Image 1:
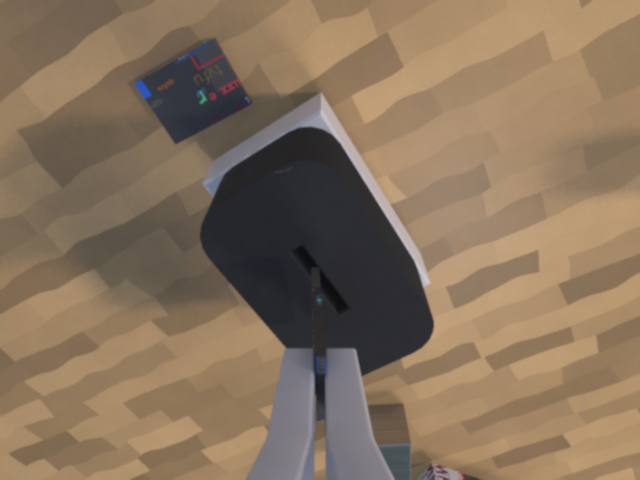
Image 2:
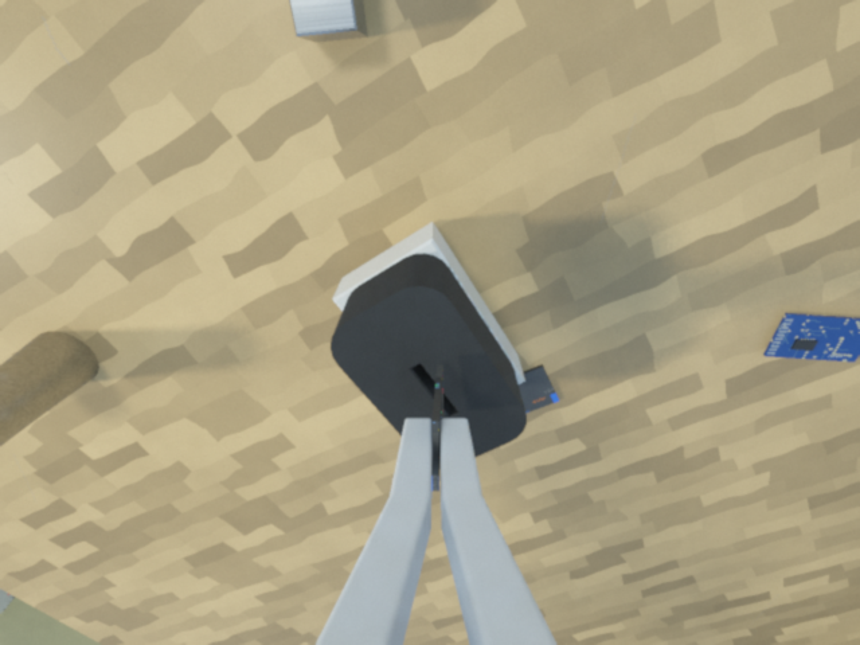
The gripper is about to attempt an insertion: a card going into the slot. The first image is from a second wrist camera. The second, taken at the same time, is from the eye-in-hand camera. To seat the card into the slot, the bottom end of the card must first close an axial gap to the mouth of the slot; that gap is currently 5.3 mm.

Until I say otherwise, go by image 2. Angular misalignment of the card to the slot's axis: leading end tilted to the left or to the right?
Right

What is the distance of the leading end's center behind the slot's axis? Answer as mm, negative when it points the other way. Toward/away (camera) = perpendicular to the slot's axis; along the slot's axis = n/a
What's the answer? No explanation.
-2.7

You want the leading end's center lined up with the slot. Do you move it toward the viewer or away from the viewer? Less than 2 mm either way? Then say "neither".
Away

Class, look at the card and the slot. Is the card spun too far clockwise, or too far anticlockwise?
clockwise

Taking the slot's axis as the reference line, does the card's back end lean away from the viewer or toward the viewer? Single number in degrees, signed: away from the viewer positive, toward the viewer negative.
-6

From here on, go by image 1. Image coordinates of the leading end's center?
(315, 299)

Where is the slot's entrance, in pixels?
(320, 281)

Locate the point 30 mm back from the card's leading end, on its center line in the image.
(320, 383)

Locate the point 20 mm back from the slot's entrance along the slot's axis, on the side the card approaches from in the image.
(320, 324)

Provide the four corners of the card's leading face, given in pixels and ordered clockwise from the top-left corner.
(311, 267), (319, 266), (318, 328), (312, 329)

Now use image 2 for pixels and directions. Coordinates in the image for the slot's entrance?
(435, 391)

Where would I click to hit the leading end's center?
(440, 395)

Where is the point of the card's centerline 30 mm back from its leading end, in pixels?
(435, 453)

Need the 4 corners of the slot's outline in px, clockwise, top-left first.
(411, 369), (420, 364), (458, 413), (449, 417)

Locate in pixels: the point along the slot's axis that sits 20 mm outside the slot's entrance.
(435, 431)

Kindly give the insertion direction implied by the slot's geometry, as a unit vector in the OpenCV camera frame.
[0.00, -0.49, 0.87]

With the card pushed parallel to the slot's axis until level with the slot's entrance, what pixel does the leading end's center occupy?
(440, 385)

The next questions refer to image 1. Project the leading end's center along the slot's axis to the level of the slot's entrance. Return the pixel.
(315, 288)

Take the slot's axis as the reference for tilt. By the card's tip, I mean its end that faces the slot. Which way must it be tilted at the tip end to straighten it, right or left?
right

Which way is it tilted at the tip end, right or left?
left
